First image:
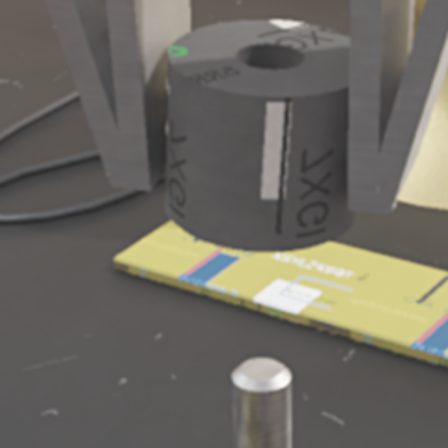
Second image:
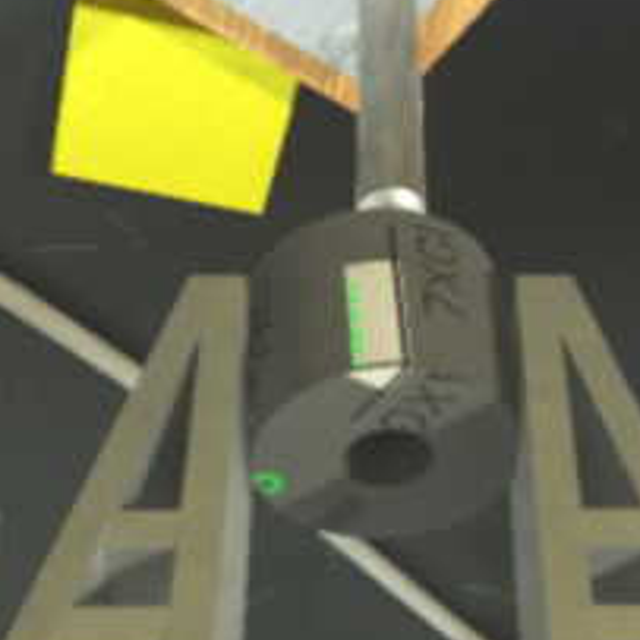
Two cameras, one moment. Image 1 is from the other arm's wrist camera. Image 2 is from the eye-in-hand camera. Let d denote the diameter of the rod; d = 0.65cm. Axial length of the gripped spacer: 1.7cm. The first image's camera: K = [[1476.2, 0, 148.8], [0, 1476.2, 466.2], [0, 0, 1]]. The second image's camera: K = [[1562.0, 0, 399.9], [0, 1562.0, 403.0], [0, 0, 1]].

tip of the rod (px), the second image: [391, 221]
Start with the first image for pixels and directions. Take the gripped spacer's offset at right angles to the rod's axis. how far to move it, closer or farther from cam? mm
closer, 6.6 mm
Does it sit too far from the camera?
Yes.
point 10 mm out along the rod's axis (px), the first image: [260, 290]
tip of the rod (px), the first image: [261, 369]
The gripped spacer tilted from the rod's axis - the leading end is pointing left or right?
left
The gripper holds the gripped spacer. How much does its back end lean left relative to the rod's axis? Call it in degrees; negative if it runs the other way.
-4
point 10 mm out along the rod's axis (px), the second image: [392, 296]
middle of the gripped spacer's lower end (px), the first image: [260, 208]
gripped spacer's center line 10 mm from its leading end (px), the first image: [266, 122]
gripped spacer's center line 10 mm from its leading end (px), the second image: [381, 388]
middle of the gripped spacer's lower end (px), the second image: [372, 298]
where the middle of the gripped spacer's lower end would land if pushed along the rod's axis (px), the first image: [261, 339]
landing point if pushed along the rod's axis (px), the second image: [372, 169]
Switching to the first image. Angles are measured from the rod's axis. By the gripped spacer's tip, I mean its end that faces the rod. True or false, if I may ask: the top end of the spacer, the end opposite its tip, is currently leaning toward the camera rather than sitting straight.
True
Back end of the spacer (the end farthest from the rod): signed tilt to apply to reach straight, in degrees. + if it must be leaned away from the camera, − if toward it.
2°
